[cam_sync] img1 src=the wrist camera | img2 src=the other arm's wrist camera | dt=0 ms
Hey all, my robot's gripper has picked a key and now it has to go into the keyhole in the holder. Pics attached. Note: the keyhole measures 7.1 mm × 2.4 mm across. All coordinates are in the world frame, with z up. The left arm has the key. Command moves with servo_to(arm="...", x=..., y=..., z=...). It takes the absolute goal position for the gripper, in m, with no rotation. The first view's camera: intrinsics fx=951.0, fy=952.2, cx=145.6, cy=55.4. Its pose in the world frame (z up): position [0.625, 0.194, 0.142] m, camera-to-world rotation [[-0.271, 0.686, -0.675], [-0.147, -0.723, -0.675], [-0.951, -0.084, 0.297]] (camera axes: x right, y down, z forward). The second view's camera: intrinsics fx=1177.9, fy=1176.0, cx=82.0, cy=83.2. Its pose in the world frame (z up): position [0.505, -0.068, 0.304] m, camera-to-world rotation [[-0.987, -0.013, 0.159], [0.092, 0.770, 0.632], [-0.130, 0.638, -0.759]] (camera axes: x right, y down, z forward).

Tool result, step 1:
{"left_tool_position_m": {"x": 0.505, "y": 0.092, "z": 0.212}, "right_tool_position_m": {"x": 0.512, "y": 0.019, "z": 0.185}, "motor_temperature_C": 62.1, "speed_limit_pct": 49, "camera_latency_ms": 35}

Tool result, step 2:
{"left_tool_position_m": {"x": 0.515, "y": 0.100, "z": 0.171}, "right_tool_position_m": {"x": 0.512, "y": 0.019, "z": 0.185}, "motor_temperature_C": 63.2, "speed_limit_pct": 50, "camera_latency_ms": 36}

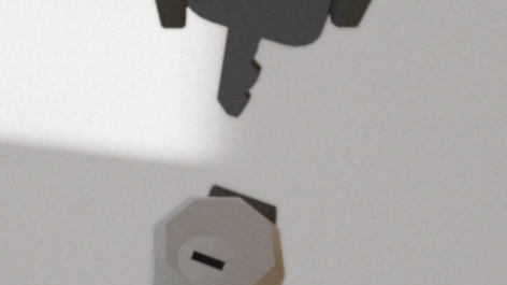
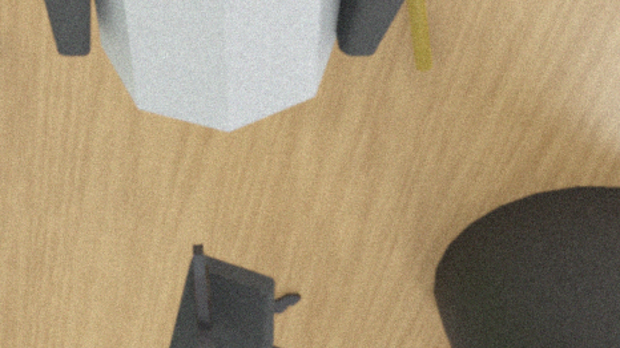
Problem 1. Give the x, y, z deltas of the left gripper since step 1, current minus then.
{"x": 0.010, "y": 0.008, "z": -0.041}
